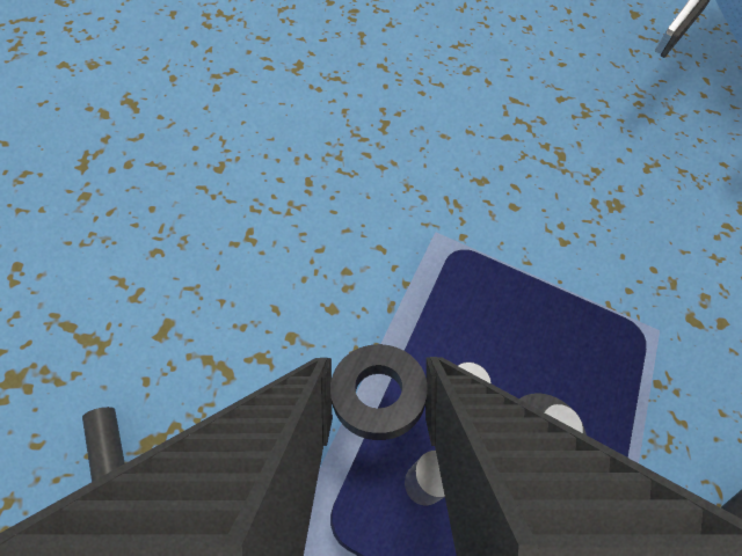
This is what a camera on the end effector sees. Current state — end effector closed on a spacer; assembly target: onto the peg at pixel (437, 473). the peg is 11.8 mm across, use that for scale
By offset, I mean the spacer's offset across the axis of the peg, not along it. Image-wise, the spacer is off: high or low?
High

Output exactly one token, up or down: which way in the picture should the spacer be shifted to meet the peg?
down

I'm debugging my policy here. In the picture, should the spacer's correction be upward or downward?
Downward

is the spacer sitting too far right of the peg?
no

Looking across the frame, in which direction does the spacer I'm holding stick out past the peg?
To the left.

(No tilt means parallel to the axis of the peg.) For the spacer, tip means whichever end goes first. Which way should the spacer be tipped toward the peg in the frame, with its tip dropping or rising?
rising

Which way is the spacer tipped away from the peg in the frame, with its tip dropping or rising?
dropping

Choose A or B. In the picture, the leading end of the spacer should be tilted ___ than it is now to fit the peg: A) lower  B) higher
B

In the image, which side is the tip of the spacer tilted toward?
Right
